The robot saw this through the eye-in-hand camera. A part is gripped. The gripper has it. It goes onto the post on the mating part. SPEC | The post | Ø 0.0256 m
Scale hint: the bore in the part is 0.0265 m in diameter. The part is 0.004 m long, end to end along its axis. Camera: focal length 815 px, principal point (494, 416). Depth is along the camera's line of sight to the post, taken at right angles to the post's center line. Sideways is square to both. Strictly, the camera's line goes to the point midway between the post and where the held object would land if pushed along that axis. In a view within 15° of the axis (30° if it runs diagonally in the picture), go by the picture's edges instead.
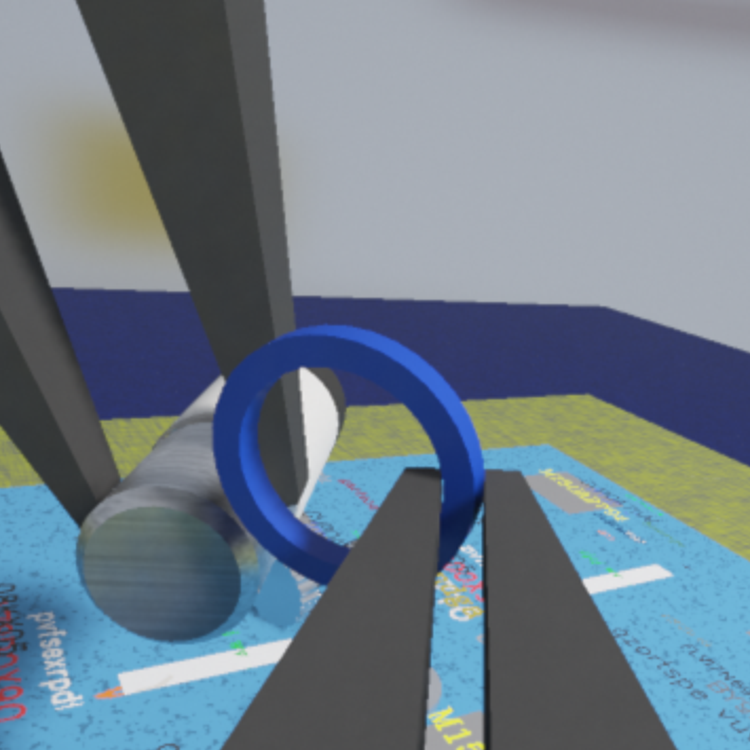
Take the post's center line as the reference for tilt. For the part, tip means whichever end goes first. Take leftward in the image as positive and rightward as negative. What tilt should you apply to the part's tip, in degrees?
13°

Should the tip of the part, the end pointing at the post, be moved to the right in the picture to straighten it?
No

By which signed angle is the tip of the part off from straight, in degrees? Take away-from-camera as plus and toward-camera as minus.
-11°

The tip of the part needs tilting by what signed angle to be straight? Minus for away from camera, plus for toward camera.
-11°

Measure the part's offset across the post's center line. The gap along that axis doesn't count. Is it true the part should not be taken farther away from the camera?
No

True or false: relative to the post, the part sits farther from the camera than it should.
False

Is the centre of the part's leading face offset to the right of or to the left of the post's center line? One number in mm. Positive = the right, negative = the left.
13

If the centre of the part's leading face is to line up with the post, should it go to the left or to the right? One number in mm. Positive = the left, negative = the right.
13

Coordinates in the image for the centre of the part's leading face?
(353, 458)

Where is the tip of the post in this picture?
(162, 576)

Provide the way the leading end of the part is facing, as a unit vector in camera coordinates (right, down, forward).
[0.29, -0.38, 0.88]

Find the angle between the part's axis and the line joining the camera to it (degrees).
37 degrees

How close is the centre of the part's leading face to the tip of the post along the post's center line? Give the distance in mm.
5 mm

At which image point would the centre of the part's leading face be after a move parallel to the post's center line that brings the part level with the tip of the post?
(359, 441)
